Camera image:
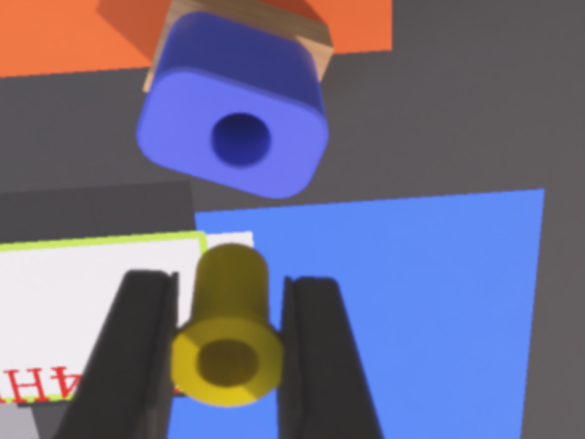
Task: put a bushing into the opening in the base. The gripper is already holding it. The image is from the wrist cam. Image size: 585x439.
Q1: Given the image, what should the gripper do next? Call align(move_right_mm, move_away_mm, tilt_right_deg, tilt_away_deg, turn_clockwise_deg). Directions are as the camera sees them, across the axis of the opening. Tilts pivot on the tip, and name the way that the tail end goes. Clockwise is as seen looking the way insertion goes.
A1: align(0.2, 0.0, 0, 0, 0)
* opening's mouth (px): [240, 140]
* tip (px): [232, 272]
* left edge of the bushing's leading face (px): [195, 271]
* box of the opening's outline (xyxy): [209, 113, 271, 167]
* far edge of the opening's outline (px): [239, 167]
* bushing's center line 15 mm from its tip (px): [228, 339]
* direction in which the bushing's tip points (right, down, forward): [-0.02, -0.40, 0.92]
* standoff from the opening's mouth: 45.3 mm
